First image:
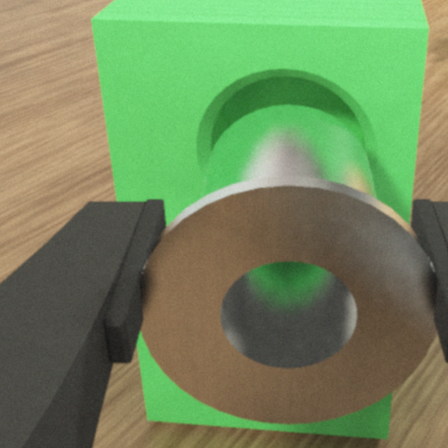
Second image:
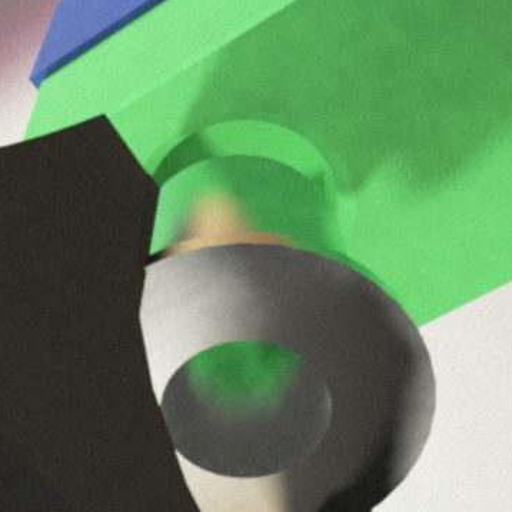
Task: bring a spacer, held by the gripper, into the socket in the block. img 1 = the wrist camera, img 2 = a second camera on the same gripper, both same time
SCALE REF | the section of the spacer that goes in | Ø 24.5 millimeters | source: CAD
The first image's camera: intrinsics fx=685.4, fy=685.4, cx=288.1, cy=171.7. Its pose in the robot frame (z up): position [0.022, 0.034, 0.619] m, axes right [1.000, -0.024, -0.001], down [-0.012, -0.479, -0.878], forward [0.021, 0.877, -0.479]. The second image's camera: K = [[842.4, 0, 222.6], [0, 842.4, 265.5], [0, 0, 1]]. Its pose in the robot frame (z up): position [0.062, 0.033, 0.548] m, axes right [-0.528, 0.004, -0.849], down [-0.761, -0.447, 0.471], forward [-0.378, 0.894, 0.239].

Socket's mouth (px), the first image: x=285, y=155
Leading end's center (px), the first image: x=288, y=180
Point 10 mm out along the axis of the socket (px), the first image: x=279, y=185
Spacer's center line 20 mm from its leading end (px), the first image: x=288, y=258
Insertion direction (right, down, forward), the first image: [0.10, -0.48, 0.87]
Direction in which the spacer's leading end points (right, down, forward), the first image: [0.00, -0.47, 0.88]
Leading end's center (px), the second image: x=239, y=251
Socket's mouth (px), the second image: x=243, y=218
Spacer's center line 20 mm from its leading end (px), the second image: x=242, y=343
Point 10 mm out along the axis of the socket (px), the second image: x=249, y=258
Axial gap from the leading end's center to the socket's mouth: 9 mm
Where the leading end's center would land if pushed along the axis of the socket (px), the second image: x=233, y=212
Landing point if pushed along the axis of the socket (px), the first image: x=294, y=152

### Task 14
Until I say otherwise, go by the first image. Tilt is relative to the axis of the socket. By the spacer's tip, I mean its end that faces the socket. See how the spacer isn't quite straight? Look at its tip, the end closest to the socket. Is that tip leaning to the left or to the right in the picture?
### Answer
Left

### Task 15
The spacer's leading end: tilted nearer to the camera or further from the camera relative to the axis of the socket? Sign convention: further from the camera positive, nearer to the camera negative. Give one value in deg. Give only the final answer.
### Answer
+2

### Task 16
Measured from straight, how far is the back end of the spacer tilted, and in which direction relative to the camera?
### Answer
2°, toward the camera

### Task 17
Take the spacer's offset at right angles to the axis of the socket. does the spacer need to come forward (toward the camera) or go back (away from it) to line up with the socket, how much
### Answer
back, 1 mm

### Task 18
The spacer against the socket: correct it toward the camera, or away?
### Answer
away

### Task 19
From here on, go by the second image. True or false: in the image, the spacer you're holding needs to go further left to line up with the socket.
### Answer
False

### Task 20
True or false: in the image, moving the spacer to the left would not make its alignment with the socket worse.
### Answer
False
